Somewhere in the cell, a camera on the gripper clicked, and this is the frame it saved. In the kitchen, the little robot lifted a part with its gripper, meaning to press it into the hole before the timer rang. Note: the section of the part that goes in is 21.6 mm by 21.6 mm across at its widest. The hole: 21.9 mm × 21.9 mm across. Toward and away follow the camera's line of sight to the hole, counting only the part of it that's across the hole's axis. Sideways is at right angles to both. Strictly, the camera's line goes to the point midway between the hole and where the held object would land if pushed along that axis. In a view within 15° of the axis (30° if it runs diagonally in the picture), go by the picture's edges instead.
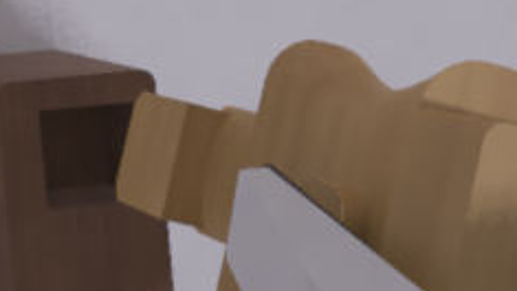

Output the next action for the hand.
Swing the part's rear end 3.9° nearer to the camera, pivoting on its tip. Turn it 19.5° anticlockwise, as seen from its rear end. Move the part 6 mm toward the bottom of the picture and 2 mm nearer to the camera. Then push it straight in.

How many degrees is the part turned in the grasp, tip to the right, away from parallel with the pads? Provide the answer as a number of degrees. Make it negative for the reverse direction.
-7.3

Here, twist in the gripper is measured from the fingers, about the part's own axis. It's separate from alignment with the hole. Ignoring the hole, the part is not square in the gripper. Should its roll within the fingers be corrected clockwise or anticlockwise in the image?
Anticlockwise

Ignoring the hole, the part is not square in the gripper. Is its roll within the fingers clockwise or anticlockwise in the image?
Clockwise

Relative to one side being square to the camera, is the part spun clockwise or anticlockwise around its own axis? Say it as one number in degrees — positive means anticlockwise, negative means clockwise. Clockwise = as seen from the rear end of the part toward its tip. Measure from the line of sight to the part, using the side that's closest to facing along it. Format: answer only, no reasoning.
+4.0

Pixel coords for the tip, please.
(163, 152)

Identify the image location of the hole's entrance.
(91, 155)

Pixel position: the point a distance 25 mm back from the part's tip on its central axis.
(263, 185)

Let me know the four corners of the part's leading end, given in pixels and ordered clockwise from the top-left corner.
(135, 101), (210, 120), (191, 202), (116, 184)

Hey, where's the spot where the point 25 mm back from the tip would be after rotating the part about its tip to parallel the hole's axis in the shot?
(253, 185)

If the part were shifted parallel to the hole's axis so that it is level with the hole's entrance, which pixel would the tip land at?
(110, 132)
